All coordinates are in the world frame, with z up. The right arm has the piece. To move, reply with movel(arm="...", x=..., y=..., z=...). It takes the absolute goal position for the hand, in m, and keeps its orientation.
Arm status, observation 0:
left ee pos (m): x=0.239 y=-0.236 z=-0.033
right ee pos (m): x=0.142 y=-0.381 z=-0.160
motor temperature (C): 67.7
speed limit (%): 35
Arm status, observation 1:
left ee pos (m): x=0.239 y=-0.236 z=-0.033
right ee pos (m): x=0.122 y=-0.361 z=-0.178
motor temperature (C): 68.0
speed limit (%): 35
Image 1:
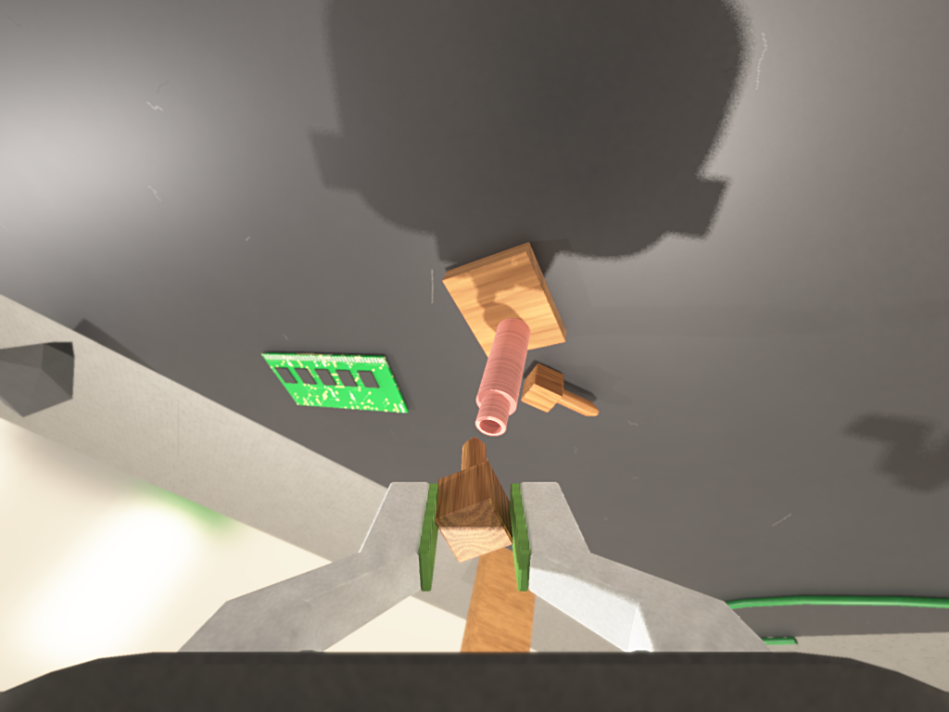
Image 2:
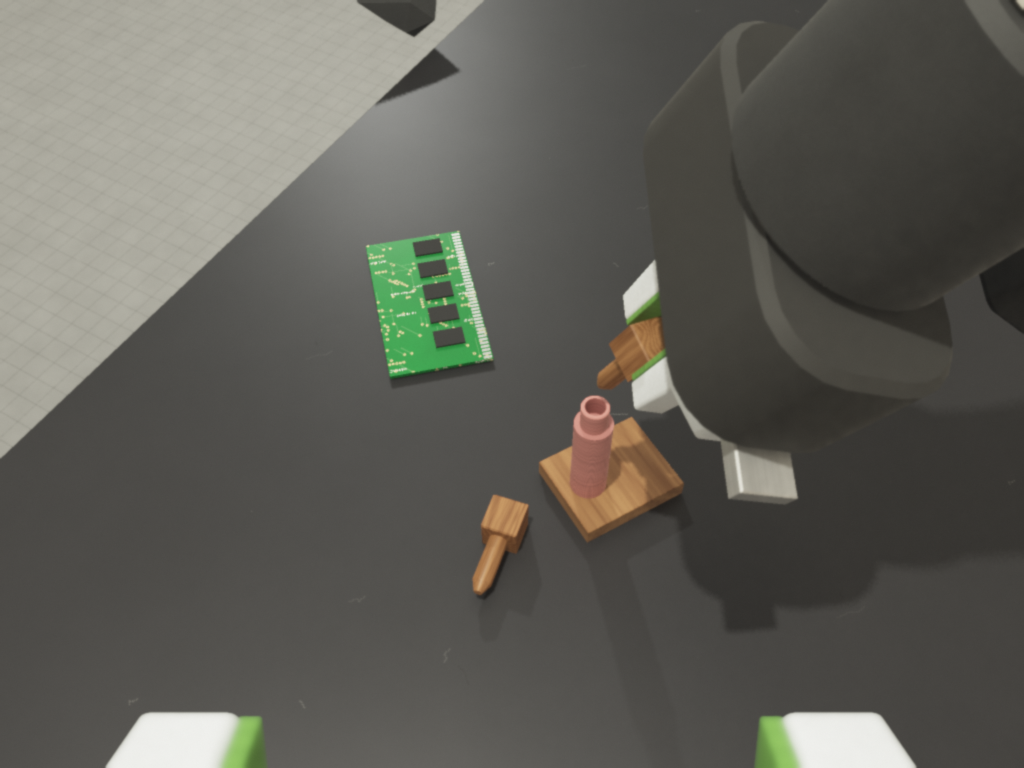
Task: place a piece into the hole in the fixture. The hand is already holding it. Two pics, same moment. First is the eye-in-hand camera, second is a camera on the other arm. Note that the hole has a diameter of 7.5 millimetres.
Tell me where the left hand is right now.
x=0.239 y=-0.236 z=-0.033

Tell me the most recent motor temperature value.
68.0 C

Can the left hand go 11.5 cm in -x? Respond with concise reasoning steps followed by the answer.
Now at x=0.239 y=-0.236 z=-0.033
Move by x=-0.115 y=0.000 z=0.000
x: 0.239 - 0.115 = 0.124
y: -0.236 + 0.000 = -0.236
z: -0.033 + 0.000 = -0.033
Answer: movel(arm="left", x=0.124, y=-0.236, z=-0.033)
